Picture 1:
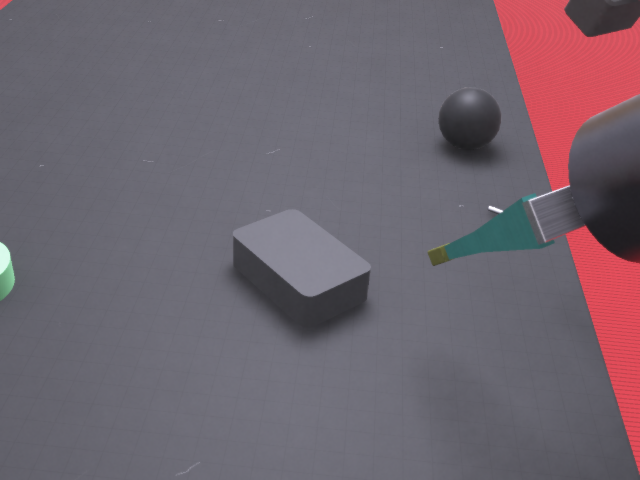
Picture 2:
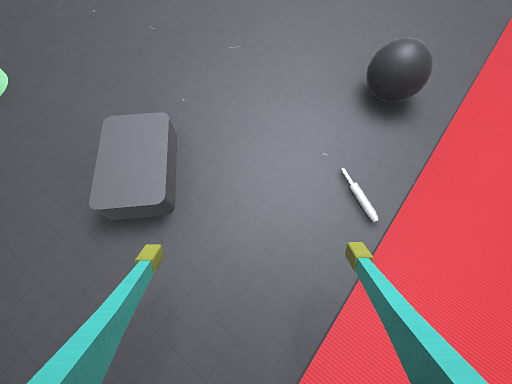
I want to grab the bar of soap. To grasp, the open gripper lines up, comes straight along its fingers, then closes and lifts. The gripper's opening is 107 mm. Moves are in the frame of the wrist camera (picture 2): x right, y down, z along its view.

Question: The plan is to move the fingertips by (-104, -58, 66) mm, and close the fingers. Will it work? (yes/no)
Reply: yes
